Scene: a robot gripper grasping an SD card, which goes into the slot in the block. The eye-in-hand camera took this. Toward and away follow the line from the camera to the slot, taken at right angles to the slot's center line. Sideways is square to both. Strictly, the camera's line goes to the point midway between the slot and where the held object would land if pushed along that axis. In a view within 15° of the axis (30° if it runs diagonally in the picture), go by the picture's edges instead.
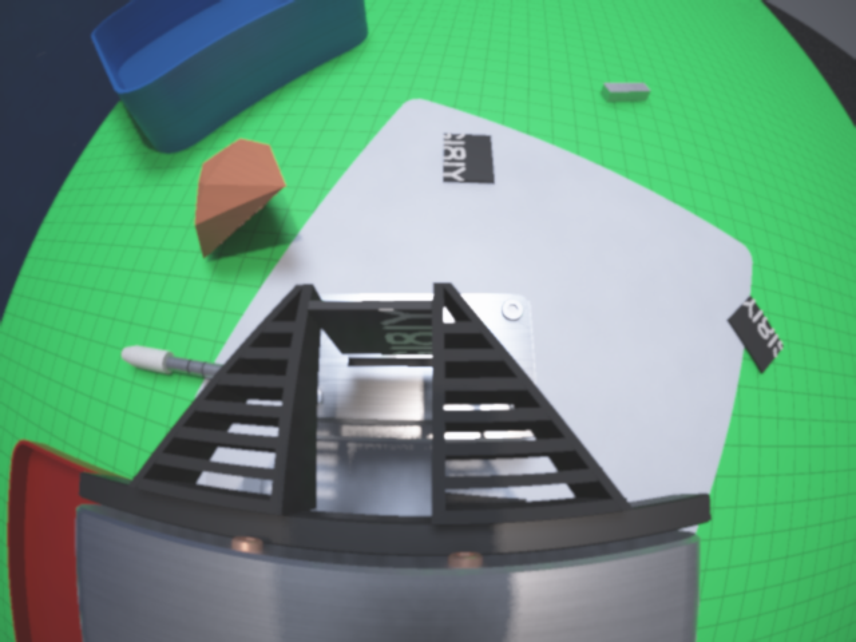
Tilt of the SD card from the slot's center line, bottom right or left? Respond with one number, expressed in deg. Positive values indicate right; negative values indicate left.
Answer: -0.1
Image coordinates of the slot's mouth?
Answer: (390, 362)
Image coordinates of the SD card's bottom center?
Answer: (386, 351)
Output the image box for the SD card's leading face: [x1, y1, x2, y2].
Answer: [341, 347, 432, 355]
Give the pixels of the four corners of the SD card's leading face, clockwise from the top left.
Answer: (342, 347), (432, 348), (432, 355), (341, 355)
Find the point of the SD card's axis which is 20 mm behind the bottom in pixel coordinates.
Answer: (376, 326)
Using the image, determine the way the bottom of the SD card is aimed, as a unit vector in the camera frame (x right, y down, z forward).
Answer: [0.00, 0.34, 0.94]
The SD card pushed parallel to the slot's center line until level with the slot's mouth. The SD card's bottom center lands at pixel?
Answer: (390, 361)
